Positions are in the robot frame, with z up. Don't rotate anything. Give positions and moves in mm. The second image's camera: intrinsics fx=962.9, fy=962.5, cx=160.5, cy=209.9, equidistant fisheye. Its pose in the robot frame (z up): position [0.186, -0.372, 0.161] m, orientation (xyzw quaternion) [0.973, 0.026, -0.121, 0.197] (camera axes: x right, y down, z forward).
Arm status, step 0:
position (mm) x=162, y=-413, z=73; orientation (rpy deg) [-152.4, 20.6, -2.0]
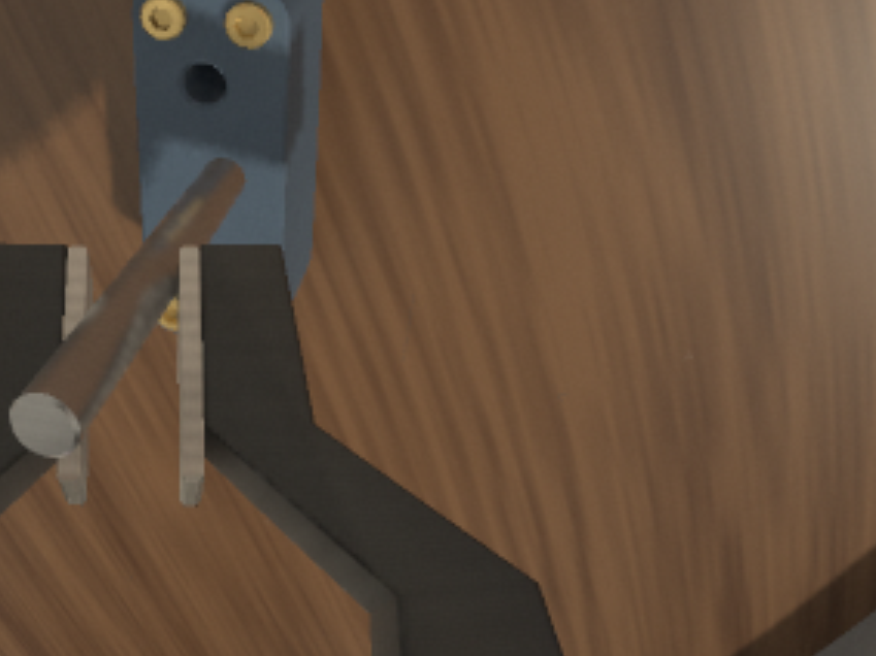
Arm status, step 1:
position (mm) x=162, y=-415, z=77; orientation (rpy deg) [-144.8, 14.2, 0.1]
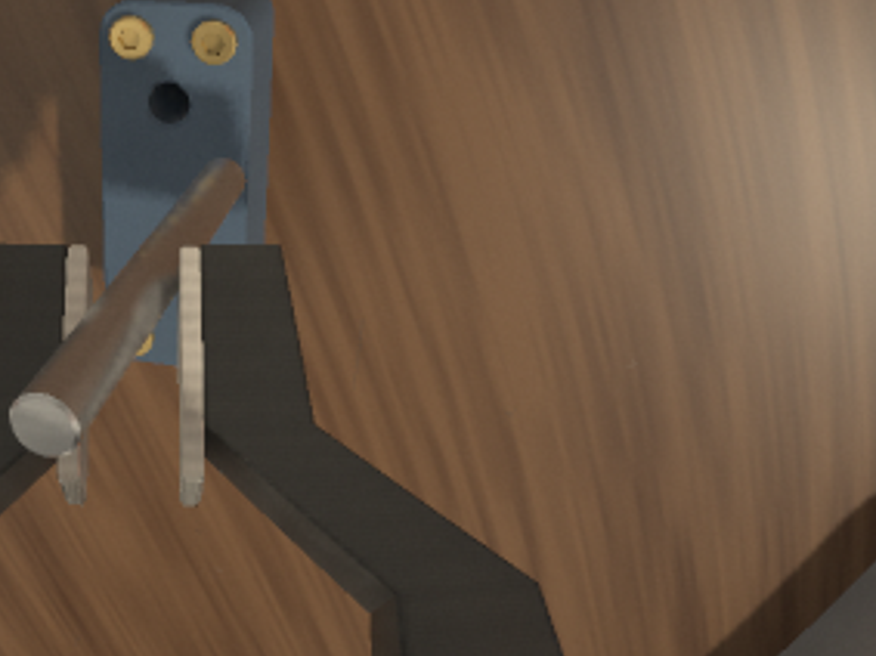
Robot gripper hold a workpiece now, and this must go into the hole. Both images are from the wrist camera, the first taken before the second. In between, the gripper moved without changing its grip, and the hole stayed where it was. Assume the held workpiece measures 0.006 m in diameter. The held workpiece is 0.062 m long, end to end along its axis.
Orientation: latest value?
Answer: [-144.8, 14.2, 0.1]

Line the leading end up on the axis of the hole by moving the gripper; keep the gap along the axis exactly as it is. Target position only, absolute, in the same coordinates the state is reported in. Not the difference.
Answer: x=150, y=-411, z=77

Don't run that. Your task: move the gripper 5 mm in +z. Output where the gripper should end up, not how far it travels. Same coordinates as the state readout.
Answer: x=162, y=-415, z=82
